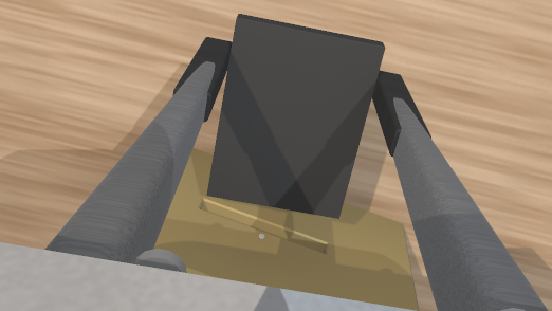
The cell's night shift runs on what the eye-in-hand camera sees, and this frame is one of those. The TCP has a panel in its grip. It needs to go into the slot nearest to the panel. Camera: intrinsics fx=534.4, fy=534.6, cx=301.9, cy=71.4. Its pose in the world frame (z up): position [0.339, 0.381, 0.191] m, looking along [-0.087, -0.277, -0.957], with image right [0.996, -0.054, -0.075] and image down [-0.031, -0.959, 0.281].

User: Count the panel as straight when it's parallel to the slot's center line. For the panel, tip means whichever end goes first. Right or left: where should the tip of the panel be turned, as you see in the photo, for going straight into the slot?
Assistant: left
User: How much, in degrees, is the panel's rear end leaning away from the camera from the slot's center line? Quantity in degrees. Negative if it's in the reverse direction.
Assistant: -3
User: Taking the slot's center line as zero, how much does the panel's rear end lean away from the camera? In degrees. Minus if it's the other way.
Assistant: -3
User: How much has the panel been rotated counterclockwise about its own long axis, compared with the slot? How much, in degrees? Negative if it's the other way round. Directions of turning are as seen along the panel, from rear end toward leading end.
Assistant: 5
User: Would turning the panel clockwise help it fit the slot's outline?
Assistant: Yes.
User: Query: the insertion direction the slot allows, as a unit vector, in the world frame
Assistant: [-0.39, -0.92, 0.00]
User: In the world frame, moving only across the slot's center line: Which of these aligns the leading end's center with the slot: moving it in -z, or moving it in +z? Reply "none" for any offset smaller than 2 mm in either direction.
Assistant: none
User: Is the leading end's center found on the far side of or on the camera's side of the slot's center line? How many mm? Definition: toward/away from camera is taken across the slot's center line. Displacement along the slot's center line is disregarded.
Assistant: 0.0 mm
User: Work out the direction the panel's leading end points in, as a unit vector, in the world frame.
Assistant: [-0.26, -0.97, -0.05]
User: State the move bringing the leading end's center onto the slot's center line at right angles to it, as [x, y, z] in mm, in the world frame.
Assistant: [-0.1, 0.0, 0.0]
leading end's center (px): [273, 203]
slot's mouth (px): [264, 225]
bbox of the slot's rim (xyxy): [199, 199, 326, 253]
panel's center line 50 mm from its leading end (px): [304, 61]
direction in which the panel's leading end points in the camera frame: [-0.20, 0.92, 0.33]
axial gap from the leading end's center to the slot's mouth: 9.3 mm
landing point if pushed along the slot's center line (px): [264, 226]
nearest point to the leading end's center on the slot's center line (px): [273, 203]
